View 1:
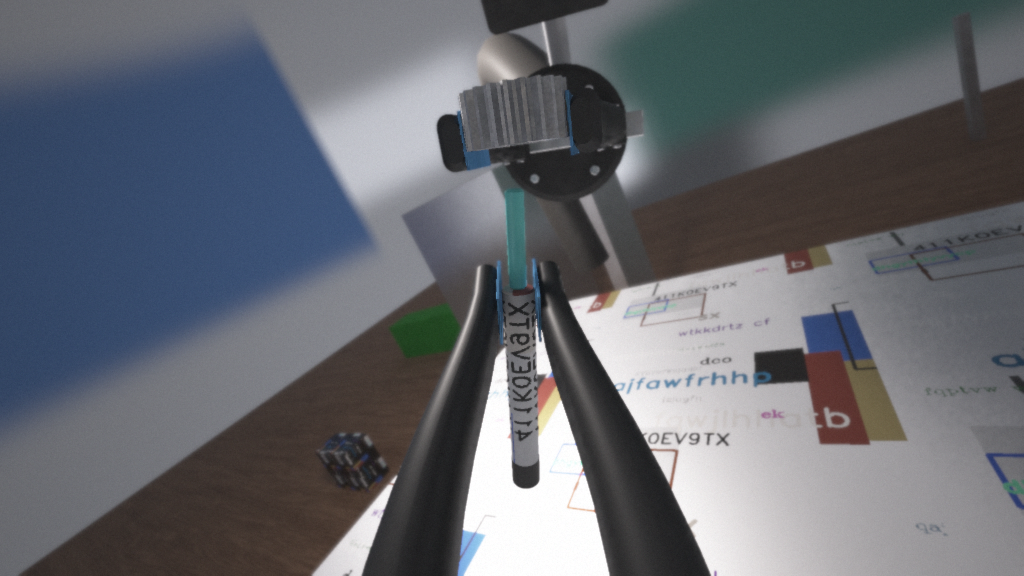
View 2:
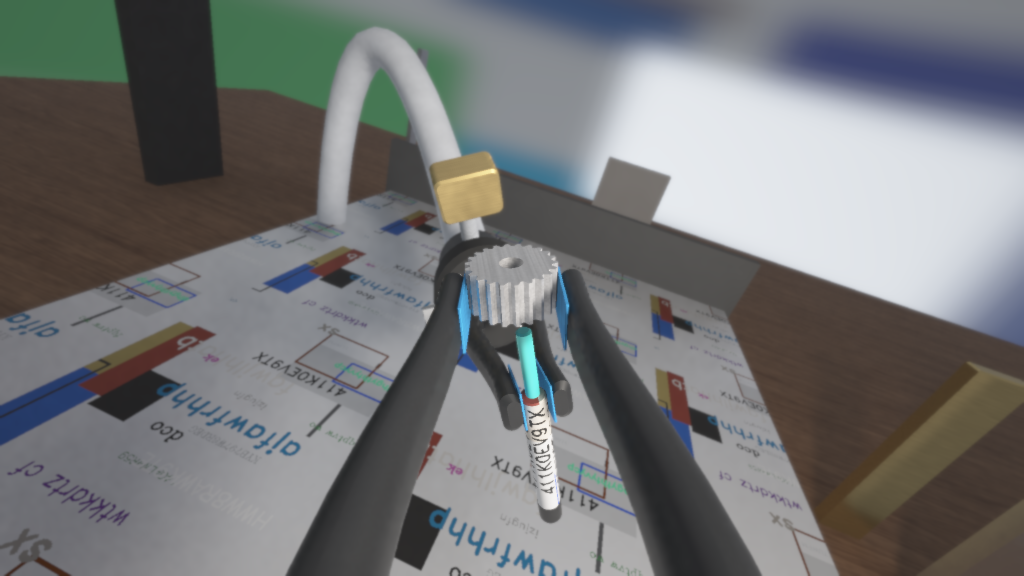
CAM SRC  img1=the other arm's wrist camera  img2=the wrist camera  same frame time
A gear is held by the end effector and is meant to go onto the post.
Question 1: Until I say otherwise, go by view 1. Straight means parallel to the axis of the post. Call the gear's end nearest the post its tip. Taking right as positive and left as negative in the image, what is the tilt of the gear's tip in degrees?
6°
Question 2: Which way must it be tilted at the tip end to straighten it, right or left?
left
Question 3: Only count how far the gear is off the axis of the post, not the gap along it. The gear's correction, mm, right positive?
-1.8 mm
